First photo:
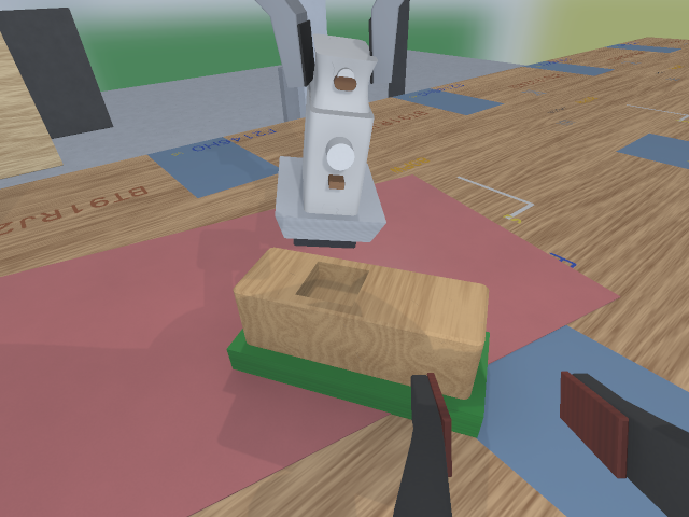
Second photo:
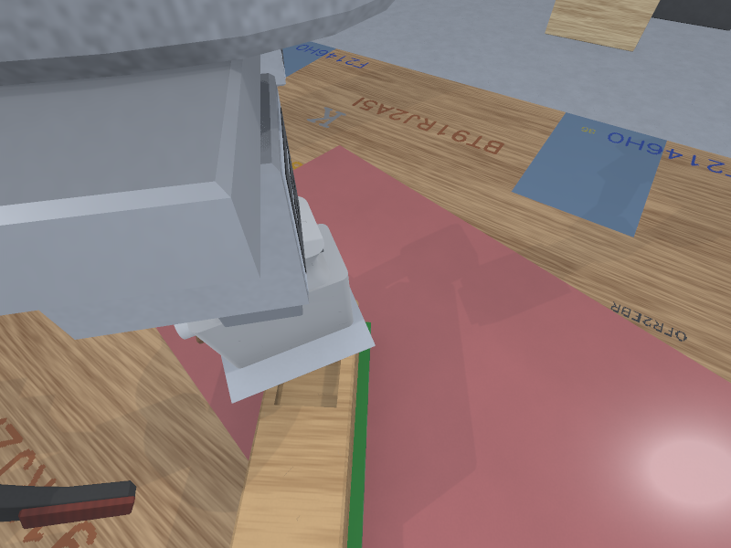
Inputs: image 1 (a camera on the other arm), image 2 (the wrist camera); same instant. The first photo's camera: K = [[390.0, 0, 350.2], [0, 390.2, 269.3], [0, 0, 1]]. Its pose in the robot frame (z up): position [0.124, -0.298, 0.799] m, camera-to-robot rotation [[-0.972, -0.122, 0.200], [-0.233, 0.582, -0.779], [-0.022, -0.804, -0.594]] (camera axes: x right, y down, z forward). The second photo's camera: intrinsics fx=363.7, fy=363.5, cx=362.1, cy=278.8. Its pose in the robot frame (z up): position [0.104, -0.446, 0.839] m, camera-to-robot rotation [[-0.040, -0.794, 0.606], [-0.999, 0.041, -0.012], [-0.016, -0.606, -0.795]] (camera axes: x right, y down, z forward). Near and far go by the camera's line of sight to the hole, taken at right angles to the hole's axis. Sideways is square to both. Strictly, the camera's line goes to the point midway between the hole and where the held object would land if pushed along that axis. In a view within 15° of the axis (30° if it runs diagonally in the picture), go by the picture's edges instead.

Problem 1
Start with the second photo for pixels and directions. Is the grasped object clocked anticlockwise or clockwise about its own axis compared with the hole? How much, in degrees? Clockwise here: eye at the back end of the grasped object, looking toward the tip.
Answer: Anticlockwise, 25°

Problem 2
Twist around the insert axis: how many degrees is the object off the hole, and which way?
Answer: 25°, counterclockwise

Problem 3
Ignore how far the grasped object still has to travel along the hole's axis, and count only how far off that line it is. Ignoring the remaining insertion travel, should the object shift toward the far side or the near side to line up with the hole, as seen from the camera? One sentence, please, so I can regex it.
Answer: It should shift toward the near side.

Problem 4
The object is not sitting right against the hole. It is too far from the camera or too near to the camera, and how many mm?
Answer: Too far from the camera, by 2.9 mm.

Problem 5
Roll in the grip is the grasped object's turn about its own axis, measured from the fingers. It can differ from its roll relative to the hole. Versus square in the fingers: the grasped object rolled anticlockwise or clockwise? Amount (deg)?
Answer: Anticlockwise, 12°

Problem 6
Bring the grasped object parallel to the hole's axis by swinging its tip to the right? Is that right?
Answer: No

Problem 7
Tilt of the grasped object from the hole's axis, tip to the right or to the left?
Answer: Right

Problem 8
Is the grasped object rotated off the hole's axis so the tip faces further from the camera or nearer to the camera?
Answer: Further

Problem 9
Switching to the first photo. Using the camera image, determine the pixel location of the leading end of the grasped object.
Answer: (323, 230)

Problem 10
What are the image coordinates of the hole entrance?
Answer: (333, 282)

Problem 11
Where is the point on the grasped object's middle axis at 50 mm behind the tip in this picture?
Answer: (337, 97)

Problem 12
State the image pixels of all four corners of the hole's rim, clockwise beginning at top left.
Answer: (318, 261), (369, 270), (352, 306), (295, 294)

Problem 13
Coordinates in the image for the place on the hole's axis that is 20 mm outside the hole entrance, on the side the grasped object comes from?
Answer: (331, 242)

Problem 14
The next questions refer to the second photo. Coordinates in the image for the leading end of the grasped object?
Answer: (299, 340)

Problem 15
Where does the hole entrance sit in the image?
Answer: (309, 376)

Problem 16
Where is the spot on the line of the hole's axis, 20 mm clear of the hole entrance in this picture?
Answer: (302, 354)

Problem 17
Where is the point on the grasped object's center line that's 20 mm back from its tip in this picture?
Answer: (288, 320)

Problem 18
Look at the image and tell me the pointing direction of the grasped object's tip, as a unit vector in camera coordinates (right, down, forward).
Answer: [0.02, 0.47, 0.88]

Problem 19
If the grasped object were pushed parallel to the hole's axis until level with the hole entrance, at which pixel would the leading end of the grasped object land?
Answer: (308, 369)

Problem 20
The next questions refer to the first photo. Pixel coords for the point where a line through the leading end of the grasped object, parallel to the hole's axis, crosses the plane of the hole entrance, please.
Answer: (326, 282)

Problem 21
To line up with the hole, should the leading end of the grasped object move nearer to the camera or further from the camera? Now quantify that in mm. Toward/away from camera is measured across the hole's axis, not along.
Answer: Nearer, 0.4 mm
